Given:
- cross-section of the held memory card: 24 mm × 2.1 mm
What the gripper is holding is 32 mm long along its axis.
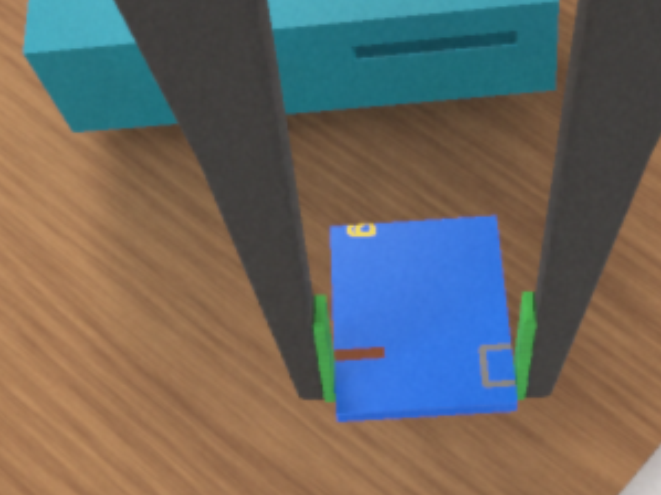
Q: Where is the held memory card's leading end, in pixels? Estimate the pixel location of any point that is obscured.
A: (413, 225)

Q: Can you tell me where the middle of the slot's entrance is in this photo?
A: (434, 46)

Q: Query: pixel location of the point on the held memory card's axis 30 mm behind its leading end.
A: (425, 400)

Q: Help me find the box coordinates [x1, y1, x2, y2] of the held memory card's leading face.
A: [330, 214, 496, 235]

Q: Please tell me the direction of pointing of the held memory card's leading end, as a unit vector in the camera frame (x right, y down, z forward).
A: [-0.04, -0.90, 0.44]

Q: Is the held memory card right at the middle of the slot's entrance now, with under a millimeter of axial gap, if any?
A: No

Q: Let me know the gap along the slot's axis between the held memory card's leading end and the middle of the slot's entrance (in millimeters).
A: 29.9 mm

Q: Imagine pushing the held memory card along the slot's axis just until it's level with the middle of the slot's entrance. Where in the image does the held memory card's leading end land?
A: (410, 52)

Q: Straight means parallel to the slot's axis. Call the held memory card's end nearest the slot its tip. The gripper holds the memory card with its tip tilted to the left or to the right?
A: The tip is tilted to the left.

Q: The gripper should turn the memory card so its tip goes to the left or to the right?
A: So the tip goes to the right.

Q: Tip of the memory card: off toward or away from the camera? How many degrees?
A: Away, 10°

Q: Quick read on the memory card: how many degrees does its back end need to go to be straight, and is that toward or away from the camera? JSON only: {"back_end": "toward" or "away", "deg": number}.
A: {"back_end": "away", "deg": 10}

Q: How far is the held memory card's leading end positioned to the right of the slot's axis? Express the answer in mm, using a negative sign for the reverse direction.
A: -3.6

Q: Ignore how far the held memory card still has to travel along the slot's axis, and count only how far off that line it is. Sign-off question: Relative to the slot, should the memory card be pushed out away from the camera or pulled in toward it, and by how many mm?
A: In toward the camera, 1.2 mm

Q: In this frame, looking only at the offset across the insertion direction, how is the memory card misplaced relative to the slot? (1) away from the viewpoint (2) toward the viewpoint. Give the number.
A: 1

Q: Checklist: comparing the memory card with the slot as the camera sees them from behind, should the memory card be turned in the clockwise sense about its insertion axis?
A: No

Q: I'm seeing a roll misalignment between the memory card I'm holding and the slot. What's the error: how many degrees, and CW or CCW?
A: 5° CW
